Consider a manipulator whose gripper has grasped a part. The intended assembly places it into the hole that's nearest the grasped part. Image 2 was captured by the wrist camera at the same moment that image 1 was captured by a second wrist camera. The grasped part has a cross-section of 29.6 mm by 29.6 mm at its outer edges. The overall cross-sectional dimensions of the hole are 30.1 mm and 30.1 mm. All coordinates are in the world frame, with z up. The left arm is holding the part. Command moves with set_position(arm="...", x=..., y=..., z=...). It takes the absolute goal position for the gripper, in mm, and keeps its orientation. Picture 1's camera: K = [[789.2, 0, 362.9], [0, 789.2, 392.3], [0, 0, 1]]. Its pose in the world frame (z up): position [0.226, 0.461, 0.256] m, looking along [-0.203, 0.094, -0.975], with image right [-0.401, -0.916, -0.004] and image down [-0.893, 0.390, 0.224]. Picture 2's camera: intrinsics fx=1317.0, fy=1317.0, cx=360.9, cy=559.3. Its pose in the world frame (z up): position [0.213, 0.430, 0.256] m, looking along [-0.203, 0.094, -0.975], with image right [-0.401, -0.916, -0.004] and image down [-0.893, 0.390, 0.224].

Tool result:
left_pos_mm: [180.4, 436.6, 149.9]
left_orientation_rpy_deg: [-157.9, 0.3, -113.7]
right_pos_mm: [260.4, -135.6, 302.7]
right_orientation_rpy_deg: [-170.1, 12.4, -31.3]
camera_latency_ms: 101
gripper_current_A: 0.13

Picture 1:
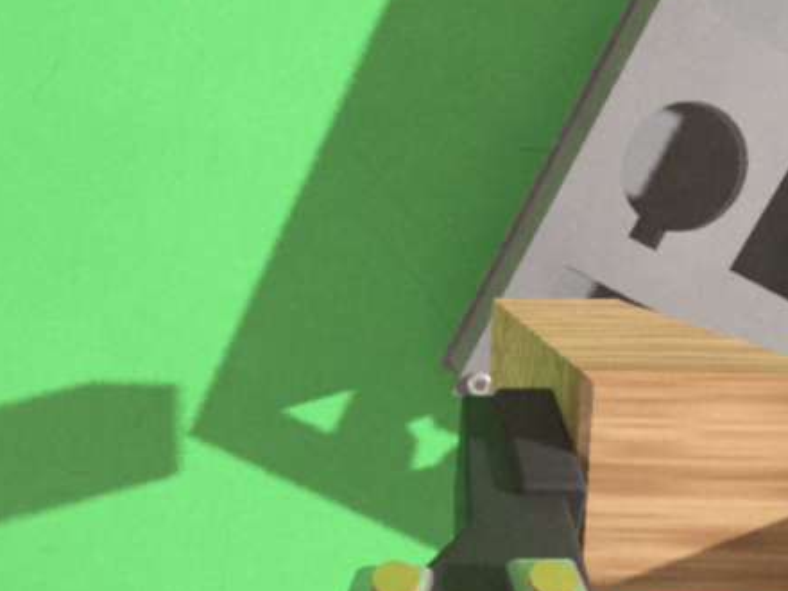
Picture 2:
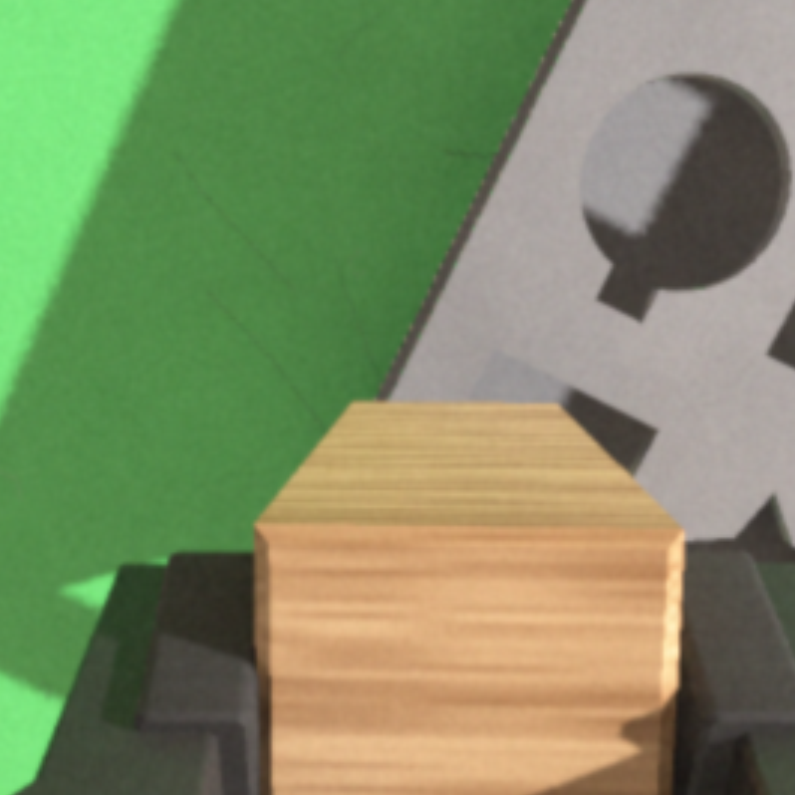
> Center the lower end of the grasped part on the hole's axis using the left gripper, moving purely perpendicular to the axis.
set_position(arm="left", x=175.9, y=422.8, z=149.9)
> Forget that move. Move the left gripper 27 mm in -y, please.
set_position(arm="left", x=180.4, y=409.6, z=149.9)
